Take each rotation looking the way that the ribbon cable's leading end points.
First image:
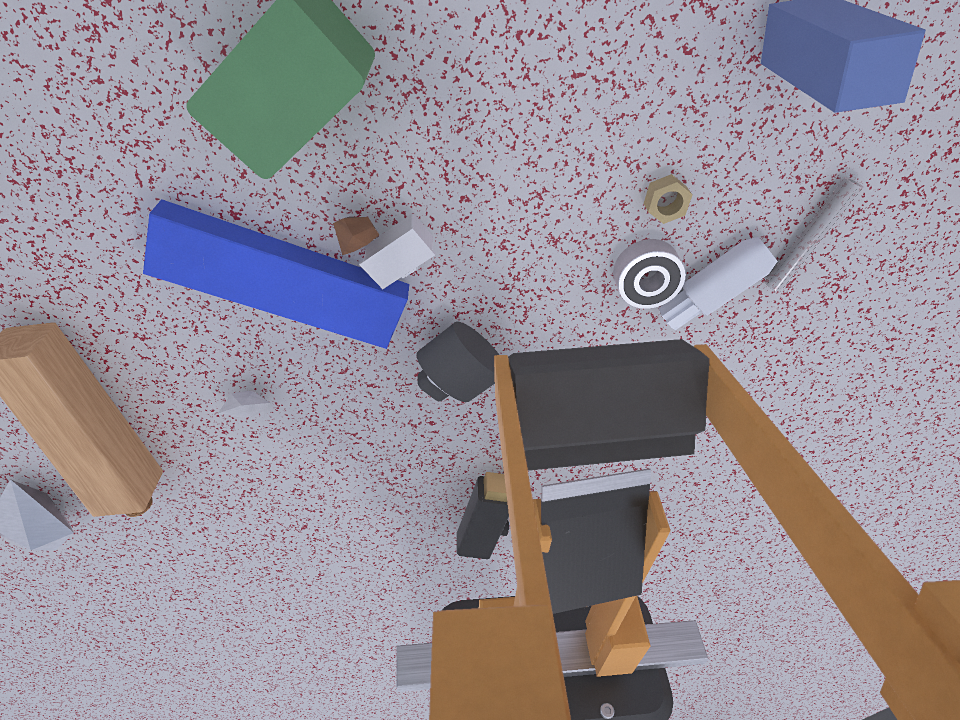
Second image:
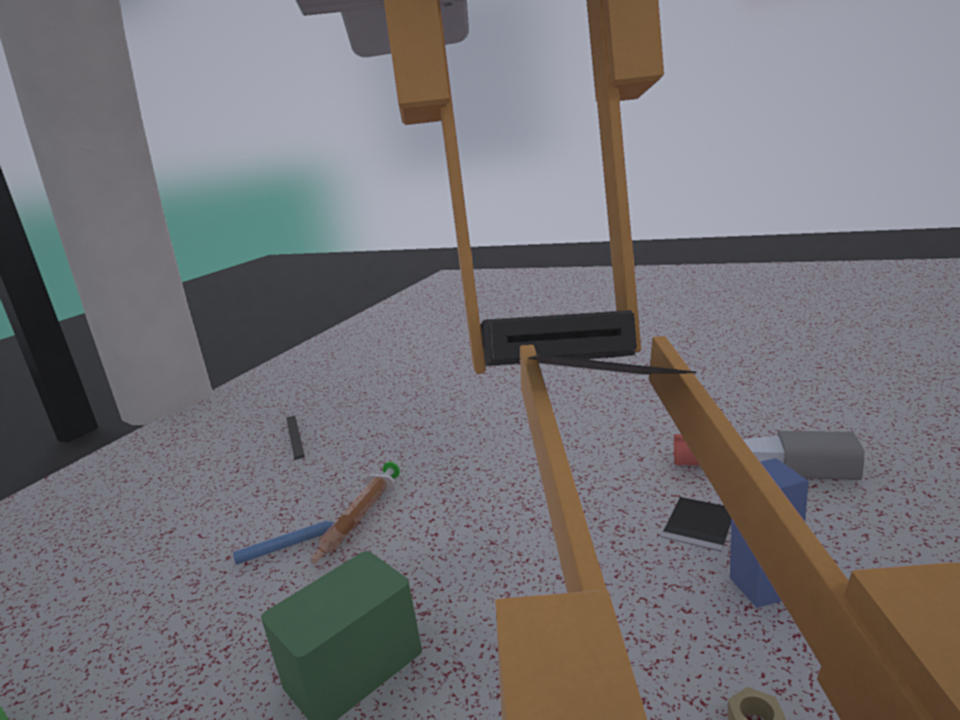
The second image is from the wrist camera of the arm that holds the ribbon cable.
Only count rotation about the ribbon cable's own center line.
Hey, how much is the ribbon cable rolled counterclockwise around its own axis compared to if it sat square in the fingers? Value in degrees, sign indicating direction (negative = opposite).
-10
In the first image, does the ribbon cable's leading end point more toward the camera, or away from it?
toward
